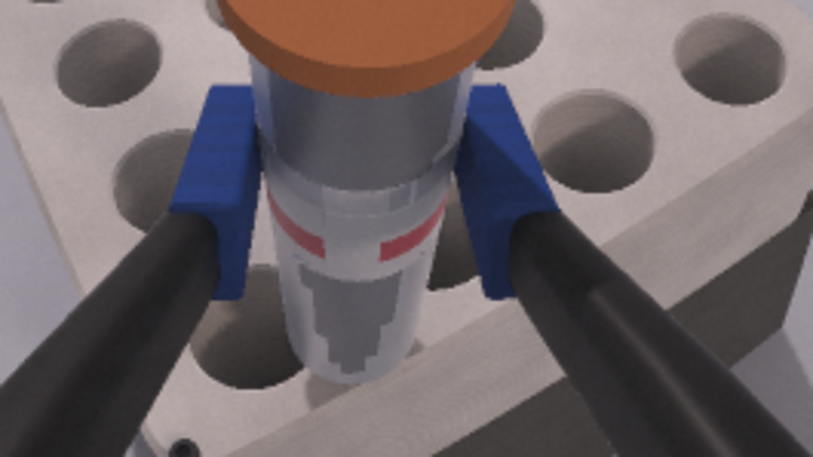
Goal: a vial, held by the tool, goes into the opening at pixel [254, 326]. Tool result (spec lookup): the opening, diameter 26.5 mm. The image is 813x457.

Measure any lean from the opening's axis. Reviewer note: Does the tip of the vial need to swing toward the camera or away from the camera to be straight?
The tip needs to swing 11° toward the camera.
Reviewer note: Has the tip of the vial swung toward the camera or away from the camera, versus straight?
The tip has swung 11° away from the camera.
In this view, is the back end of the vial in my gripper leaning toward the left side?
No
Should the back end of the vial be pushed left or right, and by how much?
Left, 3°
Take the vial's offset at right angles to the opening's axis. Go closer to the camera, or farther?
Farther.
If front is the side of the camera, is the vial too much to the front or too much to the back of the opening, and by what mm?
Too much to the front, 8 mm.
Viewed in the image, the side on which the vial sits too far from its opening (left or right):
Right
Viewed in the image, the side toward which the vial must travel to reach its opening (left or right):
Left
